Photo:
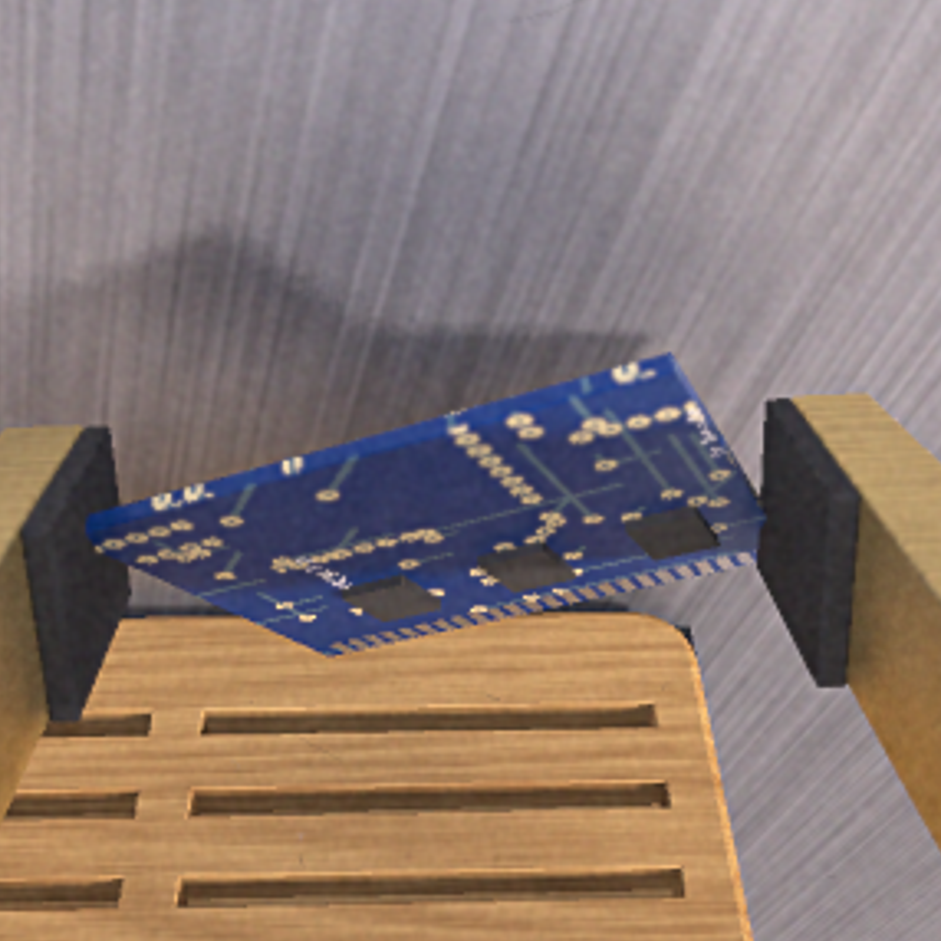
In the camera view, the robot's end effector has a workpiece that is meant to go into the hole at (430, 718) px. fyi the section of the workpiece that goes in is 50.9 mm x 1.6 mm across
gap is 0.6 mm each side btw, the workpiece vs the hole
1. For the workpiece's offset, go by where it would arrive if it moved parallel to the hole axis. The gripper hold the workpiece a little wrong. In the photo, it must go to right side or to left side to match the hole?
Left side
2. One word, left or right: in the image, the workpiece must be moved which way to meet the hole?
left
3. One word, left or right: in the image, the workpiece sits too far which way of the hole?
right
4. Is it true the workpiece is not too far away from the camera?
No
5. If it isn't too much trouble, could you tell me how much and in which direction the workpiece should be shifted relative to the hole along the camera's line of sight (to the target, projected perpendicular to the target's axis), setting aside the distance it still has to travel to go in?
2.7 mm toward the camera
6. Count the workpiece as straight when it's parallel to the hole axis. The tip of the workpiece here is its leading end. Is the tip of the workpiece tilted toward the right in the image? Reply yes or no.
yes
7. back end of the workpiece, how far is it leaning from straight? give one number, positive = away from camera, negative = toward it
-18.5°
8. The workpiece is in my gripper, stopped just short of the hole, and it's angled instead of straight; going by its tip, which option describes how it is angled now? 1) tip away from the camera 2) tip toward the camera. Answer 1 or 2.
1
